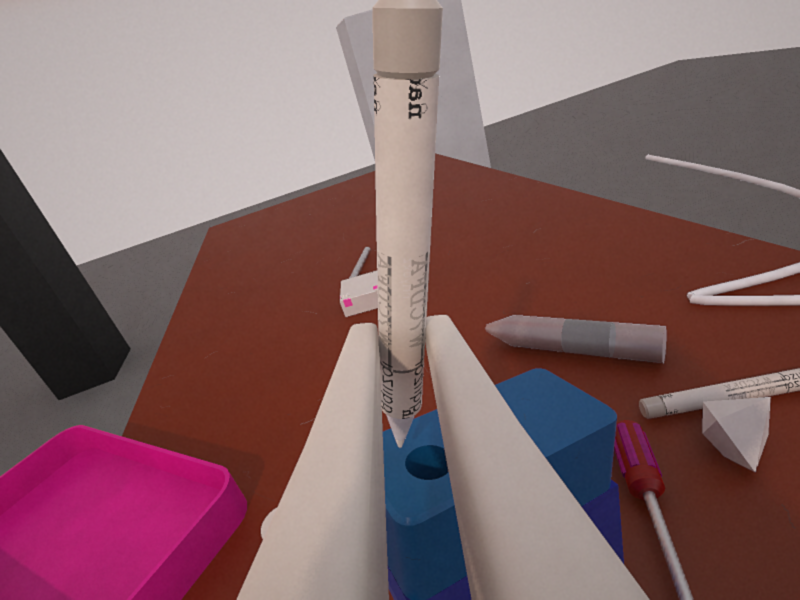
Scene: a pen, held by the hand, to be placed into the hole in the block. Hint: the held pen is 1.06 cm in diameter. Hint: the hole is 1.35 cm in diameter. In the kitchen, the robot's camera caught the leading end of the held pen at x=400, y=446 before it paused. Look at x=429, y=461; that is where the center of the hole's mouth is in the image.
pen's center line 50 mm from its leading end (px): x=402, y=291
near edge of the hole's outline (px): x=431, y=479
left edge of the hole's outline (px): x=405, y=464
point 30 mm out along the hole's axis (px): x=420, y=369
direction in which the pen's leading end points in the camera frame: [-0.01, 0.84, 0.55]
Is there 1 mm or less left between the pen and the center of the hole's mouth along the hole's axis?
no
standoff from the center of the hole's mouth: 7 mm
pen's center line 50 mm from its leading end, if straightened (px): x=378, y=273
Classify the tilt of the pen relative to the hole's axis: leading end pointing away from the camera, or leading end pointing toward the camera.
away
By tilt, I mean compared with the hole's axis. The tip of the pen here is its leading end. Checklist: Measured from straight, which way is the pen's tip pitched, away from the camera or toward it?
The tip is pitched 12° away from the camera.
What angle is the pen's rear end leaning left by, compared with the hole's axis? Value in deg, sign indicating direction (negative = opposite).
-6
